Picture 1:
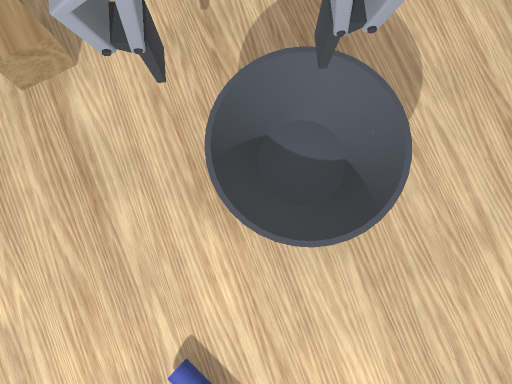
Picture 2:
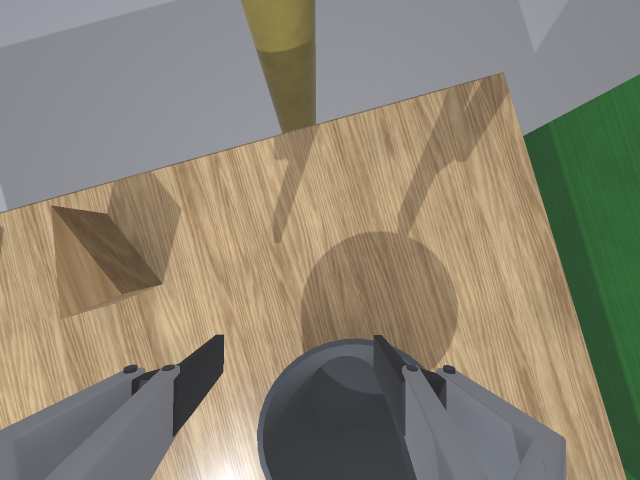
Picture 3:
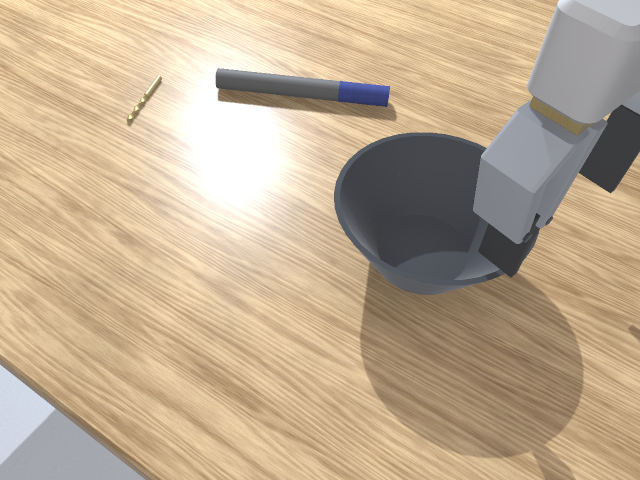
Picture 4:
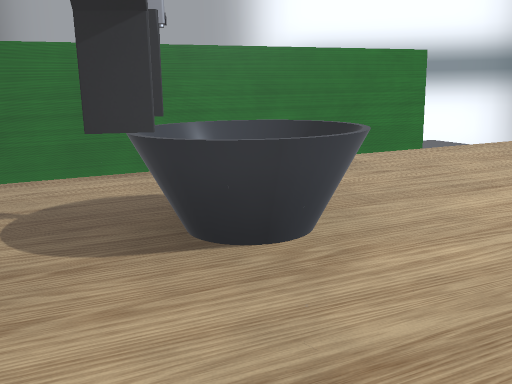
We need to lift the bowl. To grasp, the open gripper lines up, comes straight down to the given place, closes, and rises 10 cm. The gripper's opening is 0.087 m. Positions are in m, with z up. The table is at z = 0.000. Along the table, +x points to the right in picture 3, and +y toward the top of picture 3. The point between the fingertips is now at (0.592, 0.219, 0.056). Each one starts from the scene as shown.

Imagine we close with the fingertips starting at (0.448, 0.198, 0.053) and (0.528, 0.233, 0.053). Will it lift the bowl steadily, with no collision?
No.

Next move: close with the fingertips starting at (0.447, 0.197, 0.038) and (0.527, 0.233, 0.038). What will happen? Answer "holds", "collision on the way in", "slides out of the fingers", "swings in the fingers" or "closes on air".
swings in the fingers

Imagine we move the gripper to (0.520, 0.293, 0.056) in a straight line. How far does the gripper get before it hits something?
All the way

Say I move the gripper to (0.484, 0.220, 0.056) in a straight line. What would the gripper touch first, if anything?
Nothing
